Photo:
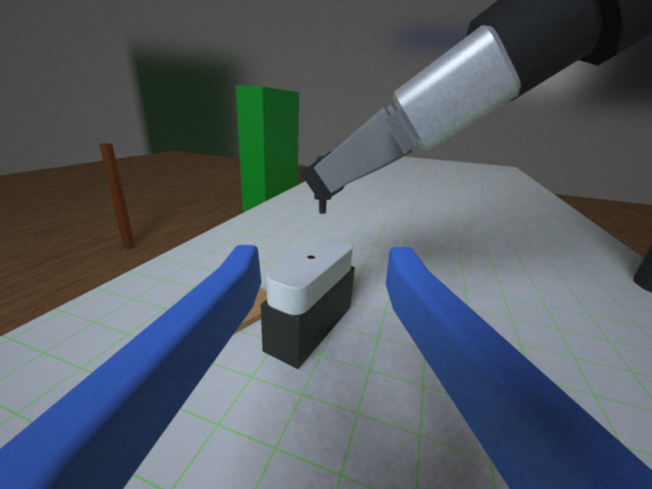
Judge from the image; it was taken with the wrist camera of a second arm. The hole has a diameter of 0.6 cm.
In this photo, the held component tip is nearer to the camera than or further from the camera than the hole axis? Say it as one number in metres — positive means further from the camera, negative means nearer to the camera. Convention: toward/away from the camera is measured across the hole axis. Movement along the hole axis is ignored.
0.011
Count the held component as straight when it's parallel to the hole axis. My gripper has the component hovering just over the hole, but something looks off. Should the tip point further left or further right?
Further left.
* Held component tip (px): [322, 213]
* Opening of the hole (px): [311, 257]
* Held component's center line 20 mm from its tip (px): [323, 185]
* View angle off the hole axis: 63°
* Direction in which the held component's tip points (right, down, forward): [-0.01, 0.93, 0.36]
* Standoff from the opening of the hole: 0.030 m
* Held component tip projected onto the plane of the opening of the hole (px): [320, 251]
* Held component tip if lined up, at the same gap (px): [312, 218]
